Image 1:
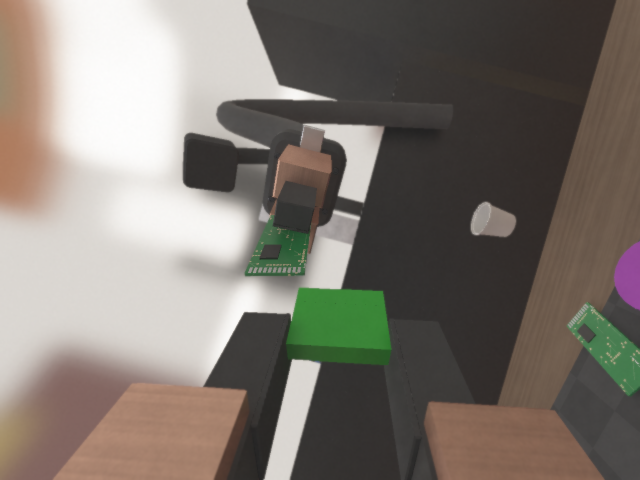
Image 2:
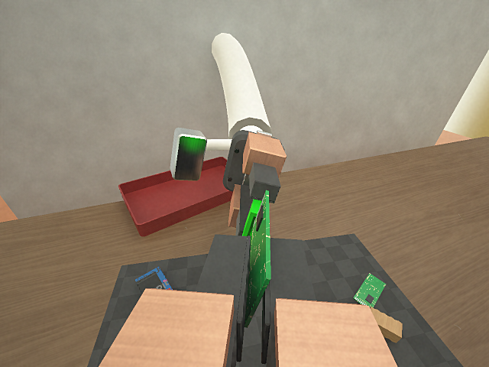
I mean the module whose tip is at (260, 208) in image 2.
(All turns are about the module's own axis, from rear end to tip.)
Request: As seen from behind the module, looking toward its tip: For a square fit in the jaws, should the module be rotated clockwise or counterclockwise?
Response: counterclockwise
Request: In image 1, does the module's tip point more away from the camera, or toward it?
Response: toward
